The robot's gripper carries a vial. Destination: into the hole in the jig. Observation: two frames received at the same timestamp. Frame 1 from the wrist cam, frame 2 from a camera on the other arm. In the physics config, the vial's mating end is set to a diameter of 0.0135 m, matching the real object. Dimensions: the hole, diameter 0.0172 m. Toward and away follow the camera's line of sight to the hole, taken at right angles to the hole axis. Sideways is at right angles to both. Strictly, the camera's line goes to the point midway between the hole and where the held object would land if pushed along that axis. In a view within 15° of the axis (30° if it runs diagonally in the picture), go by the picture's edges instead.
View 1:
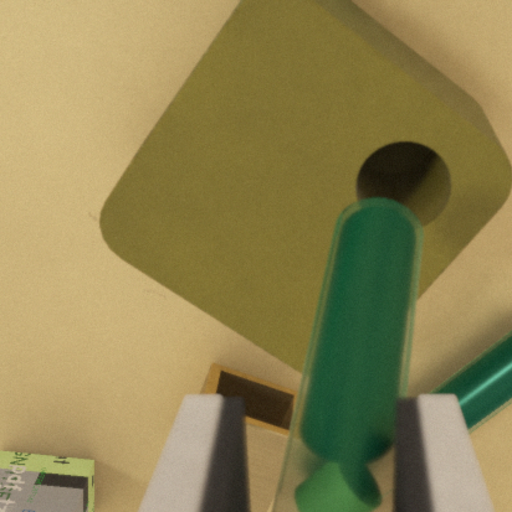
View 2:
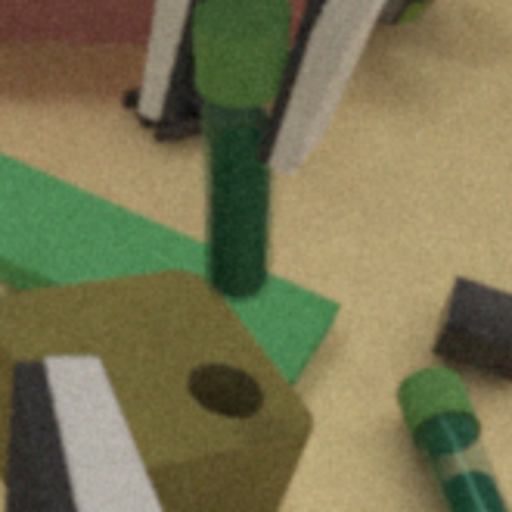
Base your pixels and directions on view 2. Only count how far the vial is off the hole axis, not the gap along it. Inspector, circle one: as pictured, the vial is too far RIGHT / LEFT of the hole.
Left
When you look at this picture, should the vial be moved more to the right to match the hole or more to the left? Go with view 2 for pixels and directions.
right
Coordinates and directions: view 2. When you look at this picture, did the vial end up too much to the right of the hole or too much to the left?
left
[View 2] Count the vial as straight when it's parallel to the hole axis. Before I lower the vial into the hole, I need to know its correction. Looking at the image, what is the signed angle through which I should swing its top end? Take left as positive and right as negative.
-11°
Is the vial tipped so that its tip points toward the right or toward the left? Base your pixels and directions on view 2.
Its tip points toward the right.
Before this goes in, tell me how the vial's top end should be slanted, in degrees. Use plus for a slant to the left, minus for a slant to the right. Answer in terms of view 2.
-11°
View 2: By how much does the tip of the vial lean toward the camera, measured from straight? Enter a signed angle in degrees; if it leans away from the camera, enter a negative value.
-15°
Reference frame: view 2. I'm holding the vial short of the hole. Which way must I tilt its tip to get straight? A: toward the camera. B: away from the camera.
A
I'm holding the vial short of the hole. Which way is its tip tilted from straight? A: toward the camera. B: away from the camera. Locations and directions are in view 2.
B
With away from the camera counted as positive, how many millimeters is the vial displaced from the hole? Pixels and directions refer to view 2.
4 mm
